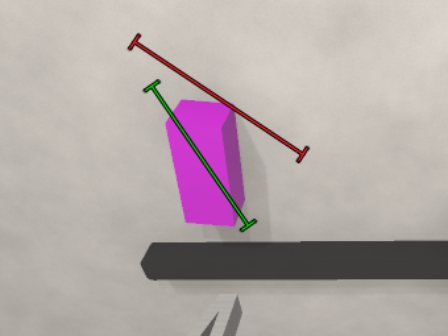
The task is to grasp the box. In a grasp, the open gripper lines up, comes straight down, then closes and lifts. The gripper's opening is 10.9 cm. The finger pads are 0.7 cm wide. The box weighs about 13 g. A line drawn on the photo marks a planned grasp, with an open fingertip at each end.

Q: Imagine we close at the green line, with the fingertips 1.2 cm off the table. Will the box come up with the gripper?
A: Yes
